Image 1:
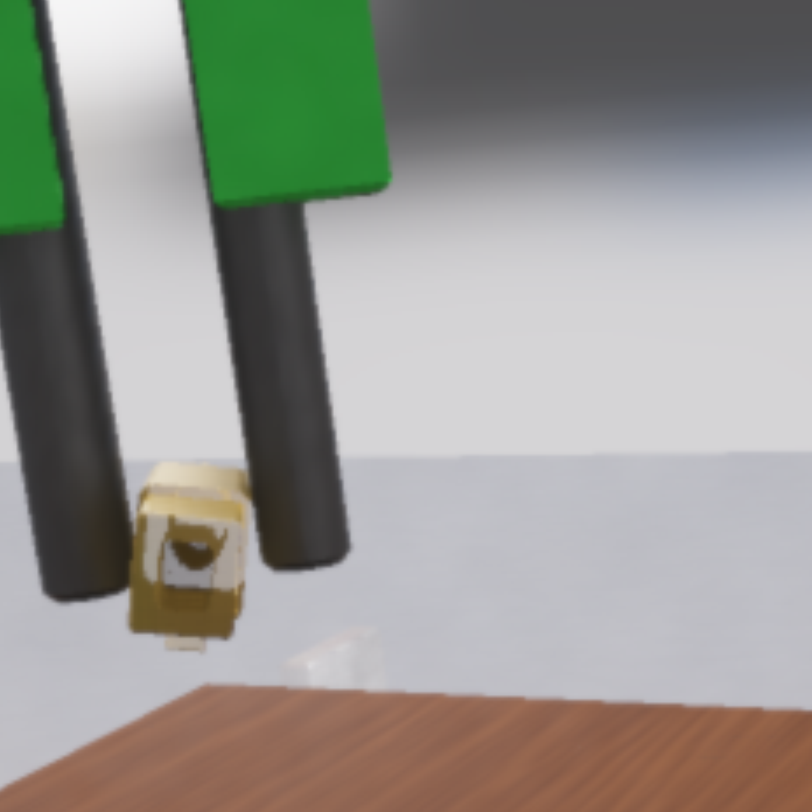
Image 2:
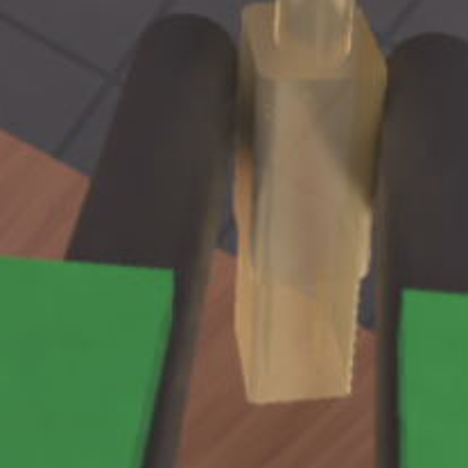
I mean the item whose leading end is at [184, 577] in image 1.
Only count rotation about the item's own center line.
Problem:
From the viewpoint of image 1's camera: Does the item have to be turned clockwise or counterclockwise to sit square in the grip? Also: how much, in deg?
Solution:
13° counterclockwise

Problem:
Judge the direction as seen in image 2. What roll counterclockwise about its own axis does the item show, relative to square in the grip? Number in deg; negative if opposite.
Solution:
13

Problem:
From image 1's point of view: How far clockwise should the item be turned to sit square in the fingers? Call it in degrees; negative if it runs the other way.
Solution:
-13
